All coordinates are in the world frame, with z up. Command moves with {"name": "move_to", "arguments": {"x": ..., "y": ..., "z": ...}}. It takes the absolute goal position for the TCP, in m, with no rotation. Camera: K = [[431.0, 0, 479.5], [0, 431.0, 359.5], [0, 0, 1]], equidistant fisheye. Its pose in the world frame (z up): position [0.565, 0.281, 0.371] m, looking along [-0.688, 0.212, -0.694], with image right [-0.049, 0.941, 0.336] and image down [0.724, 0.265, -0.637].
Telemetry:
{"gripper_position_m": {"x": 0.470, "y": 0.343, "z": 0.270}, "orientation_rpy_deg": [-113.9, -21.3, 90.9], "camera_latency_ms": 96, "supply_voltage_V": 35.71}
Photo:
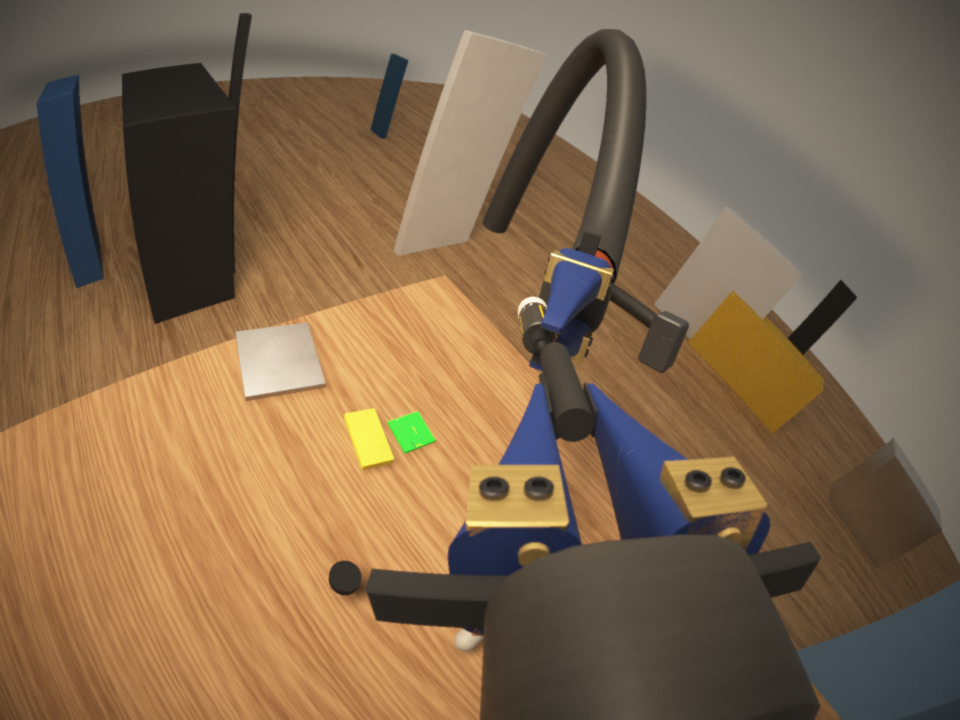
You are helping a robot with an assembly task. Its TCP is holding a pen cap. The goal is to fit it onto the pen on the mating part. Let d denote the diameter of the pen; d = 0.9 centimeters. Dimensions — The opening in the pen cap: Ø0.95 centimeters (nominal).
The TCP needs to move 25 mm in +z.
{"name": "move_to", "arguments": {"x": 0.470, "y": 0.343, "z": 0.295}}

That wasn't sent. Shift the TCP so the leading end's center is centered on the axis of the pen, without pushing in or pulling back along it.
{"name": "move_to", "arguments": {"x": 0.470, "y": 0.339, "z": 0.268}}
